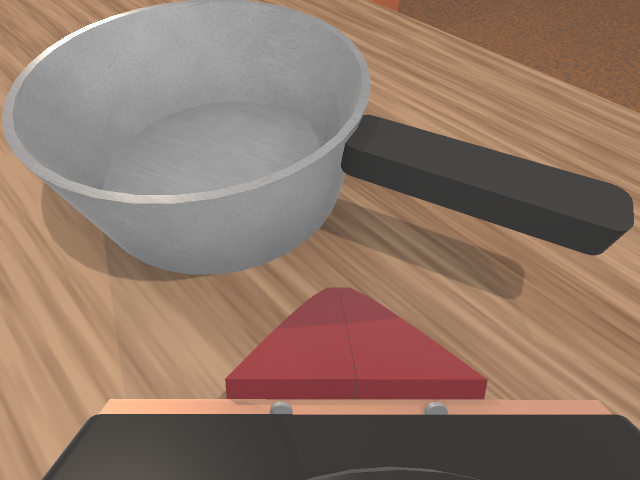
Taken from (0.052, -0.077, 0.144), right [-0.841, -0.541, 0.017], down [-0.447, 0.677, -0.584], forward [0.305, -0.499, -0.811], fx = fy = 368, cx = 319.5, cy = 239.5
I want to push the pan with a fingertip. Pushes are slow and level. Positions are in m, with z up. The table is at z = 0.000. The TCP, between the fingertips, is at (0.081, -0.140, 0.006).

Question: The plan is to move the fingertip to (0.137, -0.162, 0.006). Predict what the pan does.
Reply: It slides along with almost no turn.

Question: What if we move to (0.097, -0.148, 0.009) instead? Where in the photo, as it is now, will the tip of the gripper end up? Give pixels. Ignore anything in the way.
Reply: (316, 265)
